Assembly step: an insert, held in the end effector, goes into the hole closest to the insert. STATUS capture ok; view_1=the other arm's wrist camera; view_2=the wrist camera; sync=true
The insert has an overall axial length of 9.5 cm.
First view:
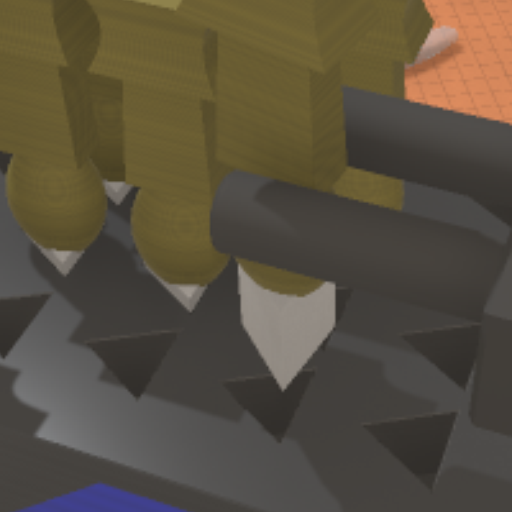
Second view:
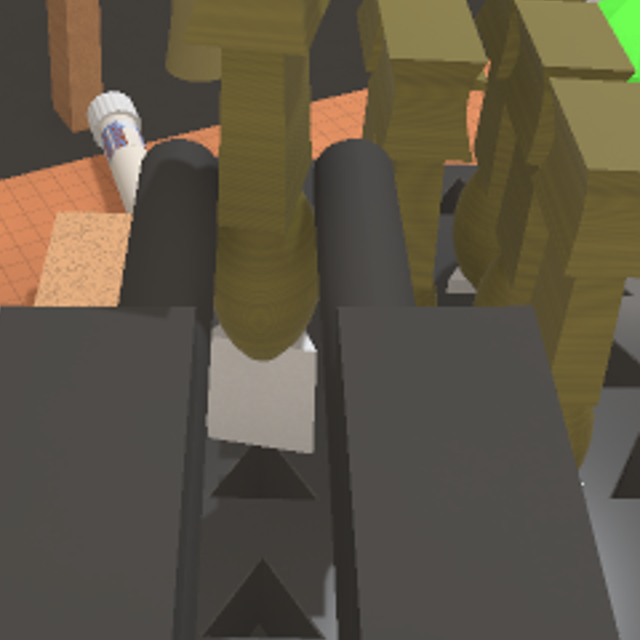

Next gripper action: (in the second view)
Tilt the insert's top 2 degrees right, pivoting on its leading end. Twist it 12 degrees counterclockwise, as seen from its top. Move the insert 3 mm to the far side. Then guide it straight in.
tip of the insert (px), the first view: (286, 348)
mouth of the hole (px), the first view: (272, 397)
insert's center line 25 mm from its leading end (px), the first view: (284, 257)
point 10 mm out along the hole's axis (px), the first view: (271, 364)
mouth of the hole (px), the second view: (263, 474)
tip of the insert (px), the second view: (266, 425)
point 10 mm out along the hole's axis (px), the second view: (265, 435)
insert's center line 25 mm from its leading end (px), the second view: (266, 311)
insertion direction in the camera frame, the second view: [-0.04, 0.82, 0.57]
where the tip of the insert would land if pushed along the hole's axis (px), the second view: (263, 487)
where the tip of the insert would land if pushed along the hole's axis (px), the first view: (286, 401)

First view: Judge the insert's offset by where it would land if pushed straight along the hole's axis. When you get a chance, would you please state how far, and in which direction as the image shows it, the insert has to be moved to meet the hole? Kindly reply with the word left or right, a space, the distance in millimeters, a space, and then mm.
left 3 mm
